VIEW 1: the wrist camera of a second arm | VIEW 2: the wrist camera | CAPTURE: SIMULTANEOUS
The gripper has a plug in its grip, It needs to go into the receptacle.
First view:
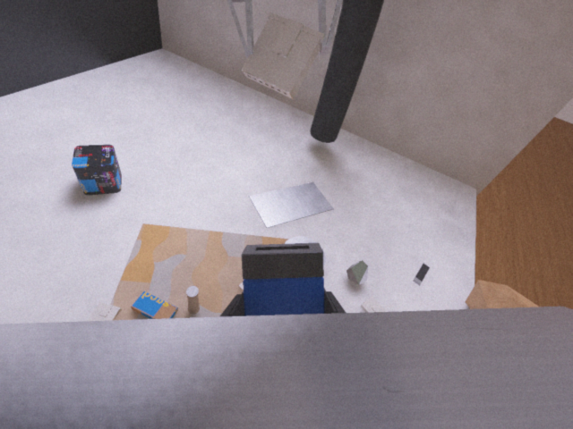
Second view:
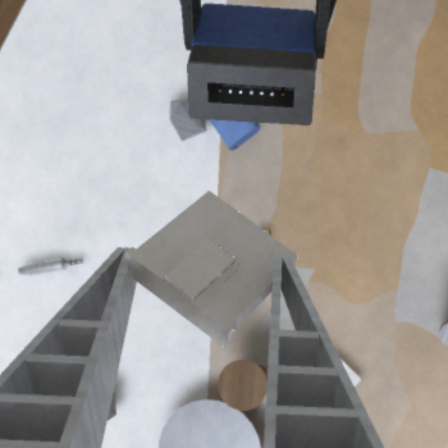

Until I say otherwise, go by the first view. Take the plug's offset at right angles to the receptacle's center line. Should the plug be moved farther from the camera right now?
Yes
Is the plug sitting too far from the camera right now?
No
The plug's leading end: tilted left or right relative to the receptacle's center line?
left
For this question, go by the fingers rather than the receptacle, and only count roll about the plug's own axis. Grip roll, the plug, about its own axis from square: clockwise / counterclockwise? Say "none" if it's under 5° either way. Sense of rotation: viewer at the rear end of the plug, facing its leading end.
clockwise
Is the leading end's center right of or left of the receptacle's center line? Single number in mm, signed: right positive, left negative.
-4
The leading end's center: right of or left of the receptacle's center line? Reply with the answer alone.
left
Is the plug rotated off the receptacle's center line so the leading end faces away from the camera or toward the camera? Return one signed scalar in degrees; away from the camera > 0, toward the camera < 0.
-2
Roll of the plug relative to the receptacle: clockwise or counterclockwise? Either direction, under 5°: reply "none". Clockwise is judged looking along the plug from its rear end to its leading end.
clockwise
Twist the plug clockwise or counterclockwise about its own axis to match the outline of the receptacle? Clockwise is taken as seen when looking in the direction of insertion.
counterclockwise
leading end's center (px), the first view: x=266, y=84
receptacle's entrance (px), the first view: x=282, y=247
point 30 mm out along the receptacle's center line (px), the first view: x=280, y=182
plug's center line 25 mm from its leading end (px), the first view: x=296, y=29
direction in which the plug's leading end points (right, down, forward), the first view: [-0.49, 0.87, 0.07]
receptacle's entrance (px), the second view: x=251, y=95
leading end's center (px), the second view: x=251, y=230
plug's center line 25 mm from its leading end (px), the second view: x=177, y=297
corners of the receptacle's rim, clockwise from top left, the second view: x=207, y=82, x=294, y=87, x=293, y=107, x=207, y=102
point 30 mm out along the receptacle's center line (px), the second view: x=244, y=150
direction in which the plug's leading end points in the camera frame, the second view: [0.53, -0.59, 0.61]
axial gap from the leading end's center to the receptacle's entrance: 71 mm
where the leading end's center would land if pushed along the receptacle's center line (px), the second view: x=265, y=78
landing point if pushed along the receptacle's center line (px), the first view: x=273, y=251
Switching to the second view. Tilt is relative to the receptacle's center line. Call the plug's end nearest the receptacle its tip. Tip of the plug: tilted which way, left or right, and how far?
31° to the right
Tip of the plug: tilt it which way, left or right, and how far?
31° to the left
